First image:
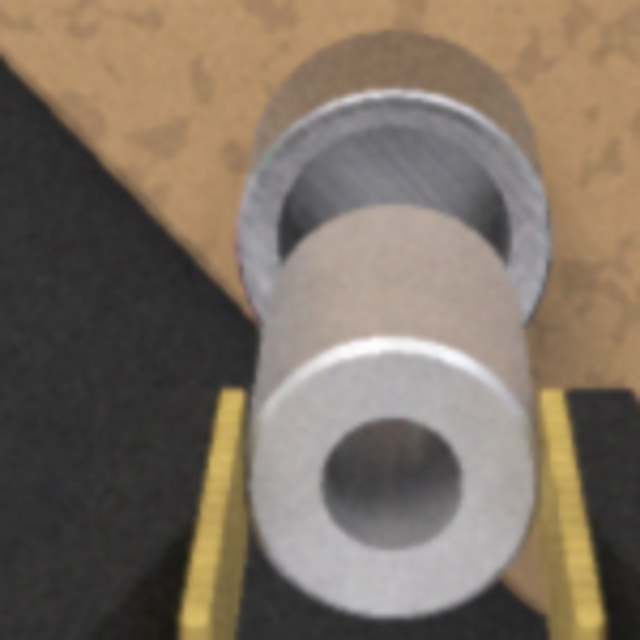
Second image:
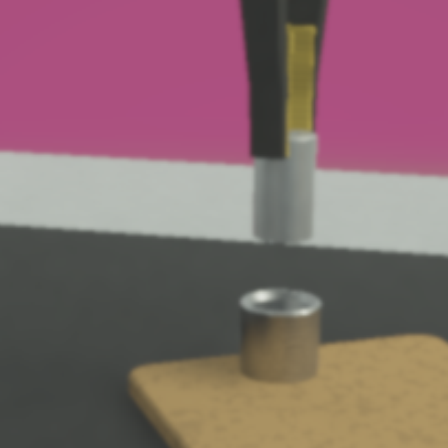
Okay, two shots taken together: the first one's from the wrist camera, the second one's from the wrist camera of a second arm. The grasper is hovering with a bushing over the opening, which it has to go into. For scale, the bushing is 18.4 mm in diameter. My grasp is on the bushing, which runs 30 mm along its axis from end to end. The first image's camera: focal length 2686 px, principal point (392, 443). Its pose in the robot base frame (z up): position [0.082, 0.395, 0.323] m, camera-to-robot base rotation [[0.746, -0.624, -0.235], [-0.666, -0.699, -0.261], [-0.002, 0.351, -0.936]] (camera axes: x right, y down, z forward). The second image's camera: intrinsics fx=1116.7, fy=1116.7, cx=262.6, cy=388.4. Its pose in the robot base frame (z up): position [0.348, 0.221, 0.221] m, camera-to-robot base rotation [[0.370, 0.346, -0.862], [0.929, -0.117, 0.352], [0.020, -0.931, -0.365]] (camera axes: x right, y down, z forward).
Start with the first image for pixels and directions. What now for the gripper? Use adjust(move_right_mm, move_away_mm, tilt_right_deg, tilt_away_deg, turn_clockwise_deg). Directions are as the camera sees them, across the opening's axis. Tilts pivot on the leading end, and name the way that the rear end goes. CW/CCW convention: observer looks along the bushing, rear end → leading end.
adjust(0.0, 0.1, 0, 0, 0)
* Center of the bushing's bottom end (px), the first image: (394, 329)
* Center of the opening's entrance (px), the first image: (394, 247)
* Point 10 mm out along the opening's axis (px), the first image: (394, 285)
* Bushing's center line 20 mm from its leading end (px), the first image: (392, 425)
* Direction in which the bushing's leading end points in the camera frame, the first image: [0.00, -0.35, 0.94]
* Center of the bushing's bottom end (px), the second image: (282, 235)
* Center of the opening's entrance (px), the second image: (280, 301)
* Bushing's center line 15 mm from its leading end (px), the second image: (284, 186)
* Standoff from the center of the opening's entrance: 20.8 mm
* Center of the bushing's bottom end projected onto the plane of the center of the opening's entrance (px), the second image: (280, 301)
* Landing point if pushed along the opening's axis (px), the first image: (394, 246)
